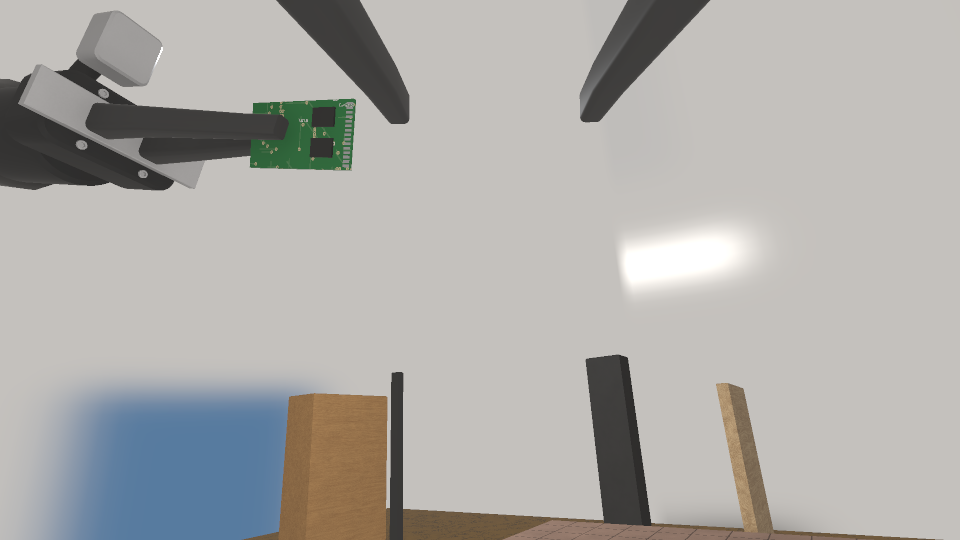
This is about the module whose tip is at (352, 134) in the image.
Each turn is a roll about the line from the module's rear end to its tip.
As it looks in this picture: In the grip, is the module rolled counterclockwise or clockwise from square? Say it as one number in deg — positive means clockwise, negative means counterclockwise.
-17.7
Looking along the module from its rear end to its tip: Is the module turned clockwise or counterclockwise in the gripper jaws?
clockwise
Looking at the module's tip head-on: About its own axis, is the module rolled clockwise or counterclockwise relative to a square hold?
counterclockwise
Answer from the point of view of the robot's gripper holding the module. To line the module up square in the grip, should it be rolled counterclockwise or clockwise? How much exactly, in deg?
counterclockwise, 17.7°
